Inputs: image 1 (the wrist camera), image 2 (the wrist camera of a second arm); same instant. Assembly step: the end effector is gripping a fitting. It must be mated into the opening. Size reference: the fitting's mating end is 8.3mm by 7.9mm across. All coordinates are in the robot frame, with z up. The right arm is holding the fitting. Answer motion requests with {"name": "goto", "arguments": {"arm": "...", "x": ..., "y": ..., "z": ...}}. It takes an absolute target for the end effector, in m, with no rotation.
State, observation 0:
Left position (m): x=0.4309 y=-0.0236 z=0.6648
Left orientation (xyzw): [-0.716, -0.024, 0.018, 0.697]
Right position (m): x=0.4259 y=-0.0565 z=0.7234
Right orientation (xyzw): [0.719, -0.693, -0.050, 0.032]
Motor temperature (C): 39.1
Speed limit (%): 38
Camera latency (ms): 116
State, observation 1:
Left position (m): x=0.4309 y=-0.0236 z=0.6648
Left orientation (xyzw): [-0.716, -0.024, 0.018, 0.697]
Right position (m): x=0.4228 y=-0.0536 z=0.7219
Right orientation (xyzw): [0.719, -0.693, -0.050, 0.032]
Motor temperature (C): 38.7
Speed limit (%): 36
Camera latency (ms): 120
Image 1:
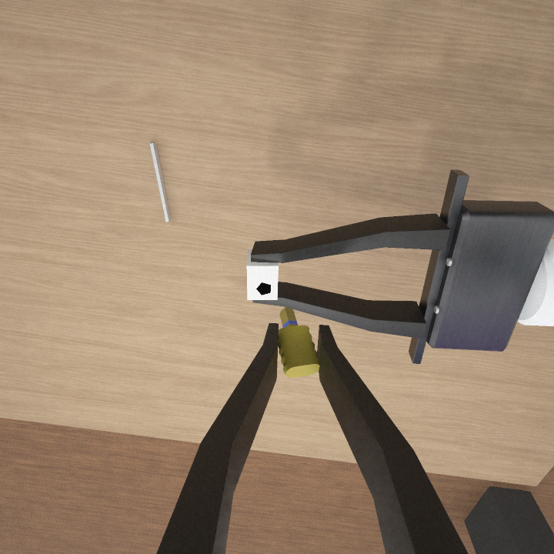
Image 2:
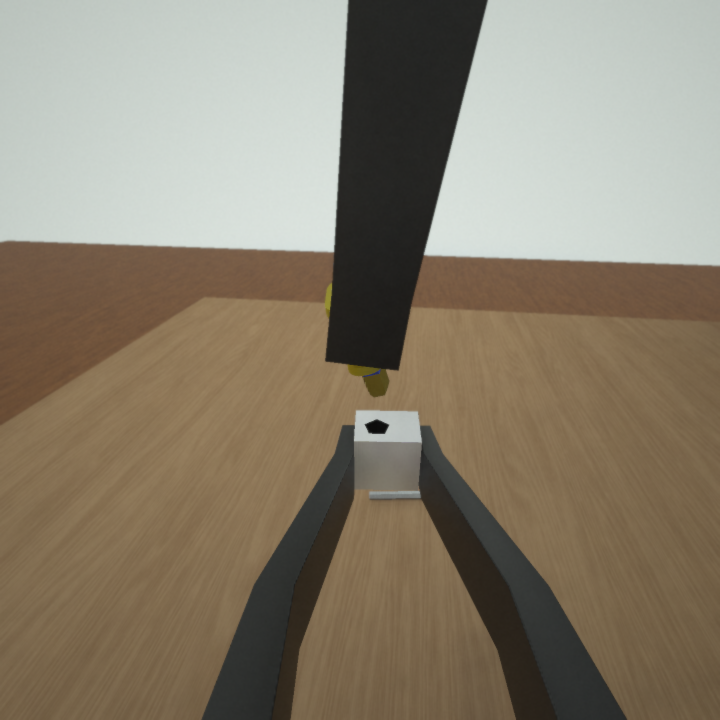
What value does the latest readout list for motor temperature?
38.7 C
